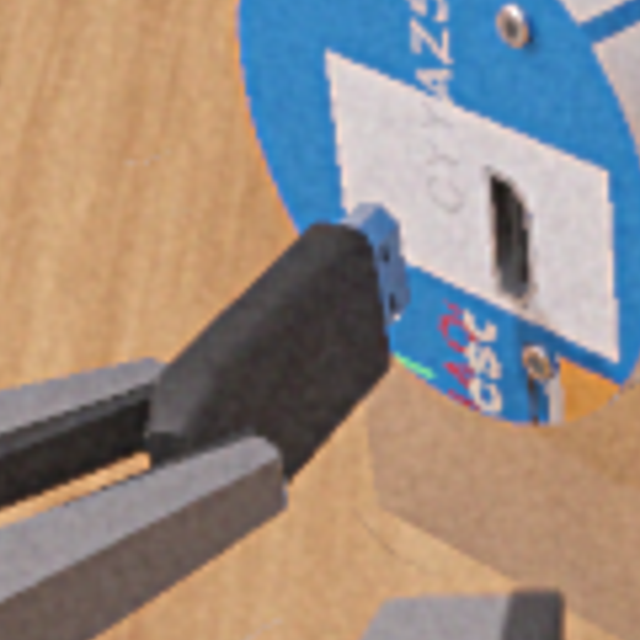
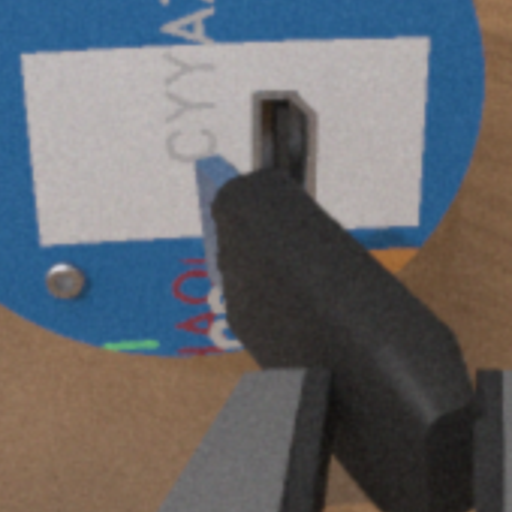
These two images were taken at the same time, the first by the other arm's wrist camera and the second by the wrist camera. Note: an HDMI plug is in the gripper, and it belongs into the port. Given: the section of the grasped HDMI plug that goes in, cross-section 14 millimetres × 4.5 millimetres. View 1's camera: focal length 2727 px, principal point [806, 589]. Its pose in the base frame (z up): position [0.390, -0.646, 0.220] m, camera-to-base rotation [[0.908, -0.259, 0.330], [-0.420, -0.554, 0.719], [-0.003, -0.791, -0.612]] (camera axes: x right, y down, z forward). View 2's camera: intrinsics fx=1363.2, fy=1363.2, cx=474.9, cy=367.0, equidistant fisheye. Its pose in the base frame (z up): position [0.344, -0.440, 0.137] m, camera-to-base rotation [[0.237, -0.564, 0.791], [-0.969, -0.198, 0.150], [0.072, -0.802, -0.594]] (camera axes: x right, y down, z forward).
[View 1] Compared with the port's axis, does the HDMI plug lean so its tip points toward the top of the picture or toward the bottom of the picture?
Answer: Up
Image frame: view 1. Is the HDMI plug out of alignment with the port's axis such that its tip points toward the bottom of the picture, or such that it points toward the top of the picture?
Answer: Up
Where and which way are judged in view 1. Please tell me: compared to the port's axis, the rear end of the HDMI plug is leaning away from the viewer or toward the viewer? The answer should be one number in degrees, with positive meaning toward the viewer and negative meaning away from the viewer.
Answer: 18
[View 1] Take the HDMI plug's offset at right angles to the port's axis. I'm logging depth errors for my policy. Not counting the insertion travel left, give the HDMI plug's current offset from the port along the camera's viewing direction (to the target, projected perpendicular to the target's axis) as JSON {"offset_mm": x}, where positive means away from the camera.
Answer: {"offset_mm": 6.1}
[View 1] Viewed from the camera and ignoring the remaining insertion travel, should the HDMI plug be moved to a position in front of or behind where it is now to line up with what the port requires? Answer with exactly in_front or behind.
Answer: in_front
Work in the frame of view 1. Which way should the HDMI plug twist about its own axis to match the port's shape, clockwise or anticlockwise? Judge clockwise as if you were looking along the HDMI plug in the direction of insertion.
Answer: Clockwise
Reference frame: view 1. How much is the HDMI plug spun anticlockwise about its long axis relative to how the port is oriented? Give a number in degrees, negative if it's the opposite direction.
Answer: 4
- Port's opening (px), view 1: [511, 240]
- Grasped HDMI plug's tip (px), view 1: [387, 259]
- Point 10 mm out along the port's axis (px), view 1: [446, 276]
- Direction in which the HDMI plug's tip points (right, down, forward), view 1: [0.33, -0.56, 0.76]
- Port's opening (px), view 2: [284, 158]
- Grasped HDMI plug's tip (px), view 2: [219, 213]
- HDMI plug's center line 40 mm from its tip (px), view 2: [413, 422]
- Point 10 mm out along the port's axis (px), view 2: [291, 202]
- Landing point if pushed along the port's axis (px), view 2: [215, 161]
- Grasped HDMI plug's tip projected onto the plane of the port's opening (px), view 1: [462, 218]
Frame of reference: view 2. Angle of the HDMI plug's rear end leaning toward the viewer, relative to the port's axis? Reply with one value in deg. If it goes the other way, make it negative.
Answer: -1
